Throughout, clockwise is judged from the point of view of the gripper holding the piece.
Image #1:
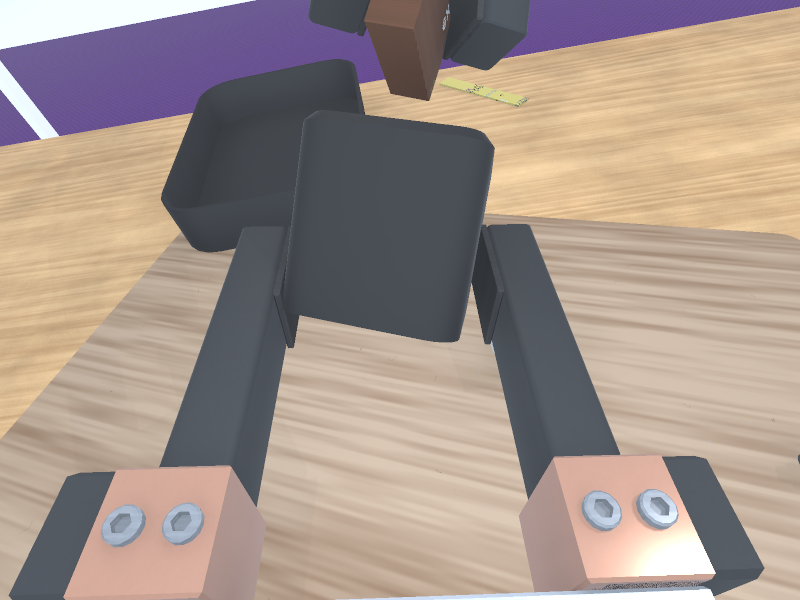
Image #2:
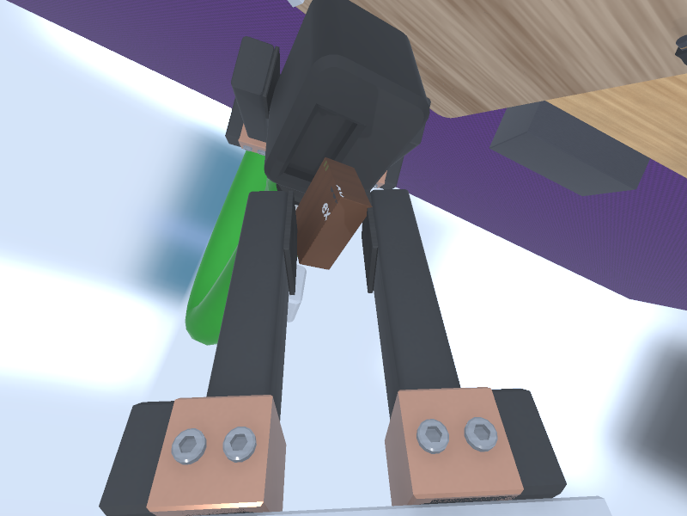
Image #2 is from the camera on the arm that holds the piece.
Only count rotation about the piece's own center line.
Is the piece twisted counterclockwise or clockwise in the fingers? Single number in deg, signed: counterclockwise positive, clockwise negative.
-29
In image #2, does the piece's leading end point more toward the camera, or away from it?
away
